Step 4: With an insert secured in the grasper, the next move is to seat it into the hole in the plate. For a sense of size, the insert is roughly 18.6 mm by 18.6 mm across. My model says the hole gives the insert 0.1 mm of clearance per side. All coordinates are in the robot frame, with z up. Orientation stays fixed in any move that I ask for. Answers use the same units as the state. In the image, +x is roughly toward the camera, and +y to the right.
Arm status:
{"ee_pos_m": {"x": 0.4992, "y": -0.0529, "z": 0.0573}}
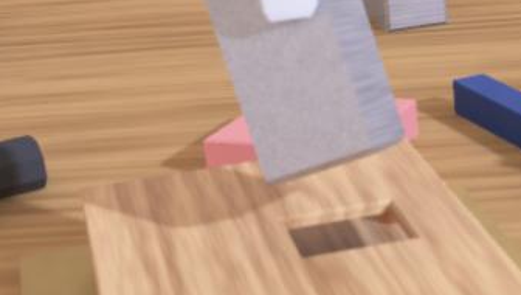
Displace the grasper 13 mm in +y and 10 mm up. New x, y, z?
{"x": 0.4992, "y": -0.0399, "z": 0.0673}
